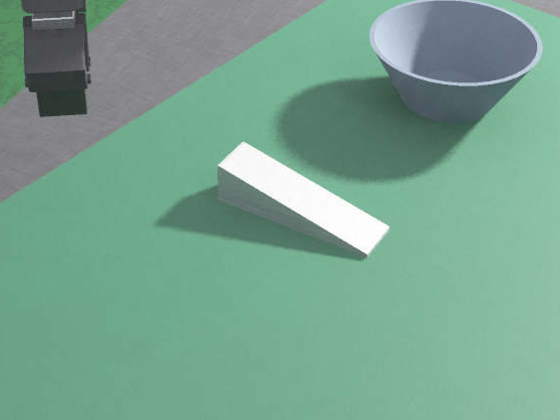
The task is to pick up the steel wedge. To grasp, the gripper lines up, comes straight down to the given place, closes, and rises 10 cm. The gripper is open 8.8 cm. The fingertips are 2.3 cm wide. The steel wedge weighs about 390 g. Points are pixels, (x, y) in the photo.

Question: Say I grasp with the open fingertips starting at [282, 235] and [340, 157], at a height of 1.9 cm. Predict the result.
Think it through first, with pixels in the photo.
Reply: Way in: clear.
Between the pads: nothing. They close 0.3 cm short of it.
Answer: The fingers miss it, and close on air.
